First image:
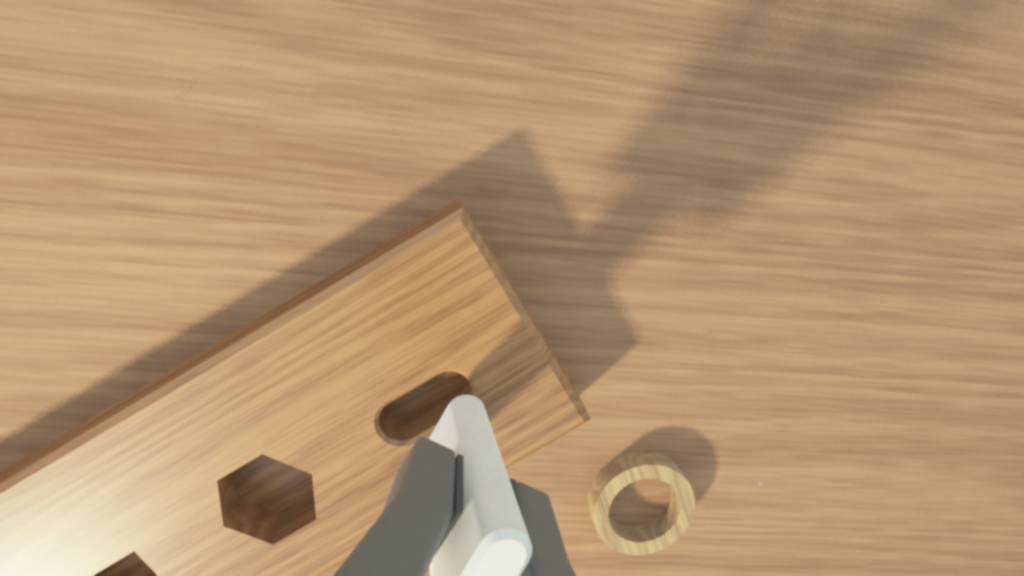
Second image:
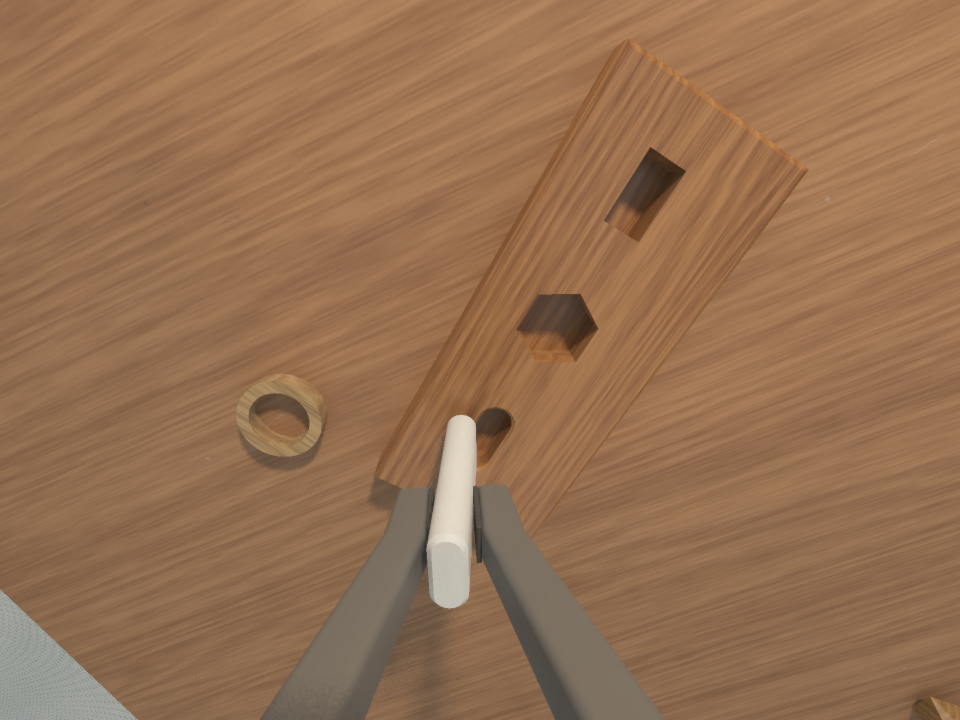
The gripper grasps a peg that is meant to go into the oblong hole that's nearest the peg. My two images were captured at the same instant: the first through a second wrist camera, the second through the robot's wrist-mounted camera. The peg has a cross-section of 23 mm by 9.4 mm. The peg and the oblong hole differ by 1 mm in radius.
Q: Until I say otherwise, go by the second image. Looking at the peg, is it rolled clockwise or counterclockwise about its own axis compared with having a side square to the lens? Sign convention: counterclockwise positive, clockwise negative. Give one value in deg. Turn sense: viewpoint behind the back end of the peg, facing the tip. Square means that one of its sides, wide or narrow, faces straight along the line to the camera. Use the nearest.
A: 6.4
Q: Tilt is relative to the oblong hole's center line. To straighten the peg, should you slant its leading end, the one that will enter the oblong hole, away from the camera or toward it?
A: away
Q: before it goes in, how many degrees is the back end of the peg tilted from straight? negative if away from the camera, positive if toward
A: -2.8°
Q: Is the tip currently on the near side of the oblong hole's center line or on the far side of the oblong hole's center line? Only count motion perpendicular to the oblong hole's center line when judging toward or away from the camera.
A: near side
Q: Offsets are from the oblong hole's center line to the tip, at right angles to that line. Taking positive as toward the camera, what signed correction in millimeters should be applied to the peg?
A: -1.5 mm
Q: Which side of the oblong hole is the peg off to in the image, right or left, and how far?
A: Left, 7.7 mm
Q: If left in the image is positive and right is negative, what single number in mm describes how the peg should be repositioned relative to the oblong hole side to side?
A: -7.7 mm
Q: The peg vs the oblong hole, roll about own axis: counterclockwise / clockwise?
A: counterclockwise
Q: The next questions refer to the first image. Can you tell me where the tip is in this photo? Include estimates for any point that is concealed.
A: (451, 434)
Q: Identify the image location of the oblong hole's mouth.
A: (425, 408)
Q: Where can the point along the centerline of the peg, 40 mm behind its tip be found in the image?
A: (473, 537)
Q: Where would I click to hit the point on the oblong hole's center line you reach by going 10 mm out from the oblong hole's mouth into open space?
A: (425, 428)
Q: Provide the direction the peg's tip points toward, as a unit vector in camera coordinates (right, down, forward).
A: [-0.19, -0.27, 0.95]
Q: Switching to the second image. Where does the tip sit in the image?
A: (462, 443)
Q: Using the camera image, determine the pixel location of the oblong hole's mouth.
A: (485, 440)
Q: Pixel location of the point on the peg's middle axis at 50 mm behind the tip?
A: (449, 561)
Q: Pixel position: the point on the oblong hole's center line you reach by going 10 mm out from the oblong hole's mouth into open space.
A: (486, 456)
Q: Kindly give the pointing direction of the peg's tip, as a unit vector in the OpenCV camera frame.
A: [0.02, -0.40, 0.92]
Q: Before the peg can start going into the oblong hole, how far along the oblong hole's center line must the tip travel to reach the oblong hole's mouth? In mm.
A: 4.3 mm
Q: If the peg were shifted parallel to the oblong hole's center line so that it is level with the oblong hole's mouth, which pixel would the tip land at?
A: (462, 436)
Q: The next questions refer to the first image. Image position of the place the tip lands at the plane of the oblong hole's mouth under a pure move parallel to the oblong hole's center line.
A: (450, 425)
